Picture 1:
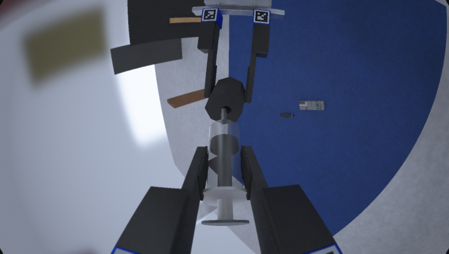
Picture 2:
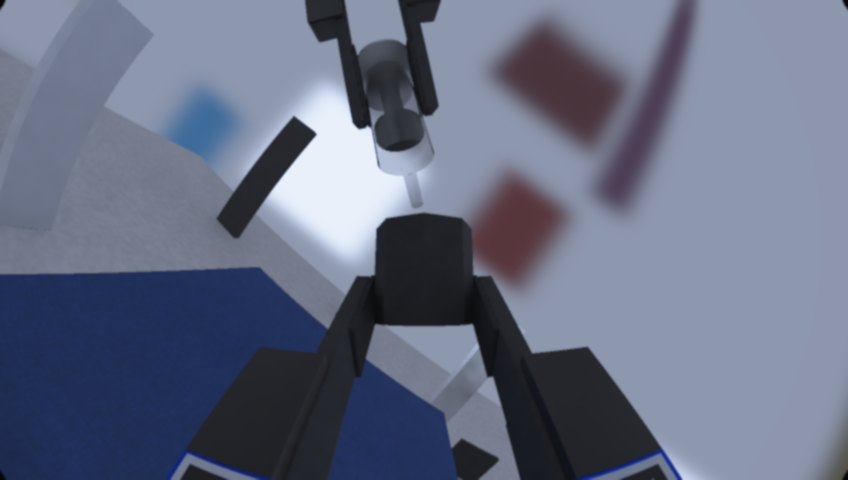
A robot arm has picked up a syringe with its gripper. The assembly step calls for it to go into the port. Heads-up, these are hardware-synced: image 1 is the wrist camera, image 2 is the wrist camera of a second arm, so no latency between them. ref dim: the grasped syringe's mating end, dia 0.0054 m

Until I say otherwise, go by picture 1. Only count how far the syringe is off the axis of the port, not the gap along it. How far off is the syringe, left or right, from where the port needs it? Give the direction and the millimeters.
2.4 mm left
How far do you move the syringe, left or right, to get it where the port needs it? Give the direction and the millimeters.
2.4 mm right
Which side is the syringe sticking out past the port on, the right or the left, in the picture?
left
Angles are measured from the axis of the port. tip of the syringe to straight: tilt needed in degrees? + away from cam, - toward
+3°
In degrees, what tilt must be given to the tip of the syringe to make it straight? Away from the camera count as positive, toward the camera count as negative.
+3°
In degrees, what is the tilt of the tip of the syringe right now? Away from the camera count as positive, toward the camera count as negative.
-3°
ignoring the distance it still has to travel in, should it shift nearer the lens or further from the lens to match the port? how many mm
further from the lens, 4.4 mm
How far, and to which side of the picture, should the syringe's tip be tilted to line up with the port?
14° to the right
